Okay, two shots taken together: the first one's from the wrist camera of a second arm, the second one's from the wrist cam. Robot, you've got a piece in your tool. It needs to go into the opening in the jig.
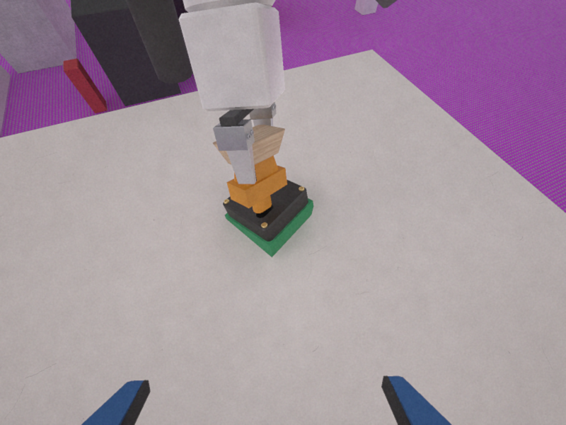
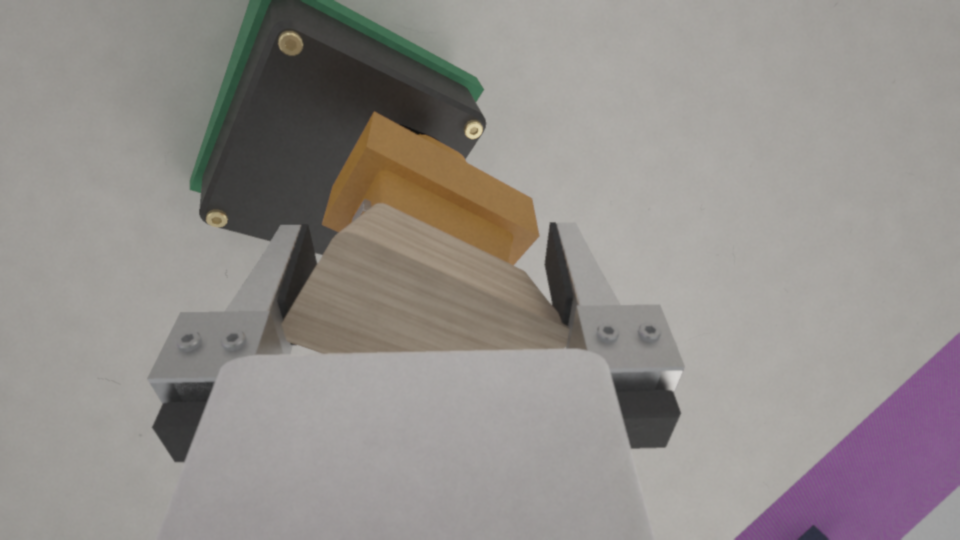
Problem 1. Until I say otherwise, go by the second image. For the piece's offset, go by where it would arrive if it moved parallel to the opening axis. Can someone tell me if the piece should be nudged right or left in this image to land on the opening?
It should be nudged left.
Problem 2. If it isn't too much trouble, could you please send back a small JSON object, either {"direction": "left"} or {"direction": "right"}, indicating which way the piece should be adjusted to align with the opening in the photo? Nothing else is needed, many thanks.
{"direction": "left"}
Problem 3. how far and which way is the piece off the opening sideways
6 mm right
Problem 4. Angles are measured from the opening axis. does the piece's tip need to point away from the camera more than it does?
no
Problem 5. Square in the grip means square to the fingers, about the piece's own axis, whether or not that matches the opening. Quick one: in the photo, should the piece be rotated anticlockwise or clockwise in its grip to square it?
It should be rotated anticlockwise in its grip.
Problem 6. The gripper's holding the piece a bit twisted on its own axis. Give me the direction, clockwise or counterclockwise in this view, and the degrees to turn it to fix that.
Counterclockwise, 32°
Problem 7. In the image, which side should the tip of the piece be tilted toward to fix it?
Left
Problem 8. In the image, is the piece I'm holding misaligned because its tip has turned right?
Yes
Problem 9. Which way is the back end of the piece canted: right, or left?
It's canted left.
